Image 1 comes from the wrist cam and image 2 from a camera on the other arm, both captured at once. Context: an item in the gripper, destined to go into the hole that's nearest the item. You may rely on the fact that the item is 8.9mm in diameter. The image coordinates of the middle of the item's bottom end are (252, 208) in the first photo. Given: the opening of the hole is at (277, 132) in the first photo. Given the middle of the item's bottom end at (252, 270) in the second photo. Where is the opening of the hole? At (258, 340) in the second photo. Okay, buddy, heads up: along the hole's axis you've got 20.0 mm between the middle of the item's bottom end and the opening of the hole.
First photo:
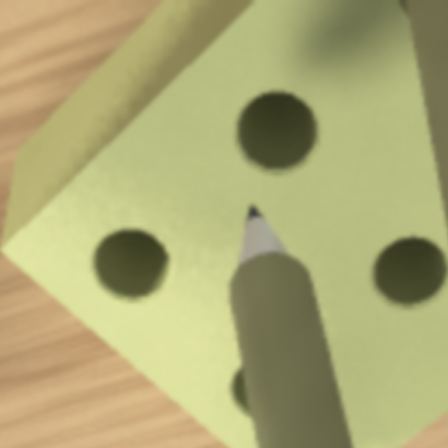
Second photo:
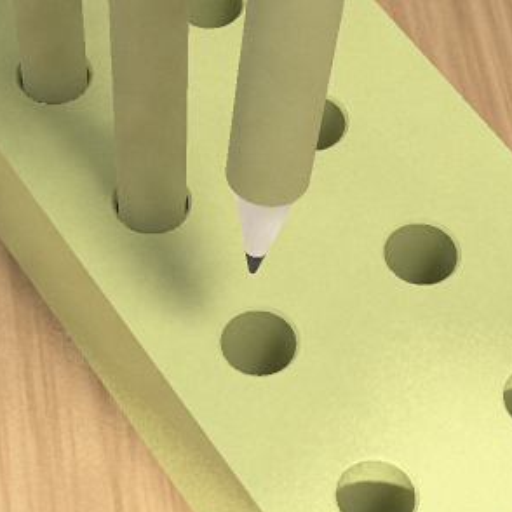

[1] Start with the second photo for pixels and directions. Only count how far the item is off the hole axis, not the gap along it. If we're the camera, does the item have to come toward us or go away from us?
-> away from us
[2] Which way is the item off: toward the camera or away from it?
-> Toward the camera, 3 mm.
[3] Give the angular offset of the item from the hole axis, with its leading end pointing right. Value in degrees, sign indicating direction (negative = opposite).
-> -3
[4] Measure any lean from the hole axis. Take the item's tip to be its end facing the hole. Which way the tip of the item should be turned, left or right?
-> It should be turned to the right.
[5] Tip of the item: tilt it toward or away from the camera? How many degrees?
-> Away, 6°
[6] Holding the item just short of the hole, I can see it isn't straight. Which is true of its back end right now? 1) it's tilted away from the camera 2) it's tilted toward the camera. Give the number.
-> 1
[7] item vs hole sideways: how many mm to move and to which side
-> 1 mm, right
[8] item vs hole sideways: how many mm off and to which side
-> 1 mm, left
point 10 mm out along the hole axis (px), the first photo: (279, 174)
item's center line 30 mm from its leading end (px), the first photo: (288, 373)
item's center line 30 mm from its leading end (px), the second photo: (284, 72)
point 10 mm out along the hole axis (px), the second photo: (262, 296)
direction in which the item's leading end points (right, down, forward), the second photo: [-0.07, 0.53, 0.84]
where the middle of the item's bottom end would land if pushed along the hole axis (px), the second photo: (245, 361)
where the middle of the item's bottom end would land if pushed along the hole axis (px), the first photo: (250, 123)
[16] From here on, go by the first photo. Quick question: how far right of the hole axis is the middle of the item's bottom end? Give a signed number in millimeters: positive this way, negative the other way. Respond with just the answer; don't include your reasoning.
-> -3
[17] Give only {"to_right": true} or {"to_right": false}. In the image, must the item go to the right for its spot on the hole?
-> {"to_right": true}
